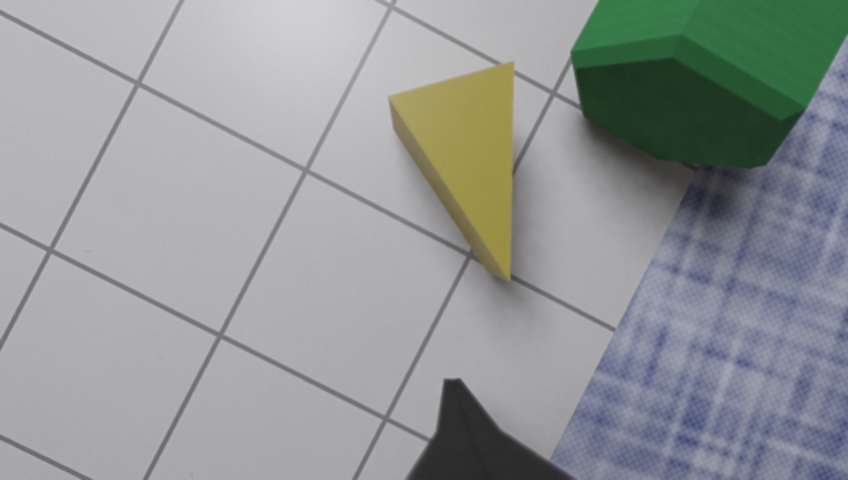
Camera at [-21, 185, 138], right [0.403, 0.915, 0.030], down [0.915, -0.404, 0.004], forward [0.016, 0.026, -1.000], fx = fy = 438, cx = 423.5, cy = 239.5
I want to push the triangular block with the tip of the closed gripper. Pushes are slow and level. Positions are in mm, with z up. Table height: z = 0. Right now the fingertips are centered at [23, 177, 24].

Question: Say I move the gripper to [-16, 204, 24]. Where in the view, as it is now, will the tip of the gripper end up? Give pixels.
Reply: [484, 226]

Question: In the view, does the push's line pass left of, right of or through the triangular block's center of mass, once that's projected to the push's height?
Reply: Right of it

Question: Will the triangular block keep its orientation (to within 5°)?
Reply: No
